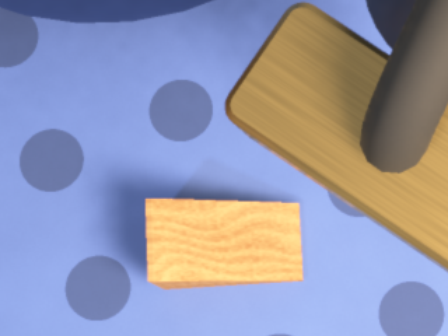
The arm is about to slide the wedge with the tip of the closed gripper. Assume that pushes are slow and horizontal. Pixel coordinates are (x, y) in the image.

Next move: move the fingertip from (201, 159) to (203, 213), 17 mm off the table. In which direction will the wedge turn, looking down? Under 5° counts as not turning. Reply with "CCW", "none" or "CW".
none
